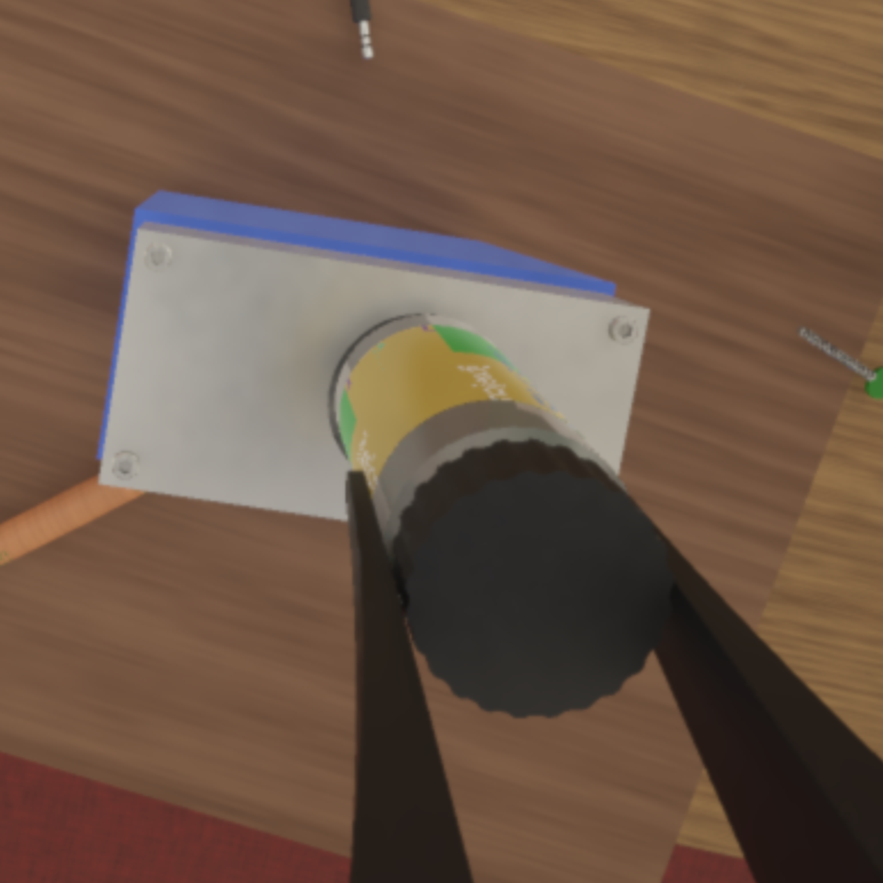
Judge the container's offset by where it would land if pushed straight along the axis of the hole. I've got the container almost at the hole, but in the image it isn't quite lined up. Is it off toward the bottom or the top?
top
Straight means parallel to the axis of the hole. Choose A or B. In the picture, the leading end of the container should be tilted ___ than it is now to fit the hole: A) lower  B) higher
A
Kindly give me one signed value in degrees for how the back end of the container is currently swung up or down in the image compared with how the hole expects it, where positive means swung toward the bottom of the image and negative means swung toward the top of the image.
+5°
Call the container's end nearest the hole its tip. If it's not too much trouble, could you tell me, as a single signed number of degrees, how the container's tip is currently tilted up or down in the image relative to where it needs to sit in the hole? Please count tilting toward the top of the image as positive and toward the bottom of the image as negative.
+5°
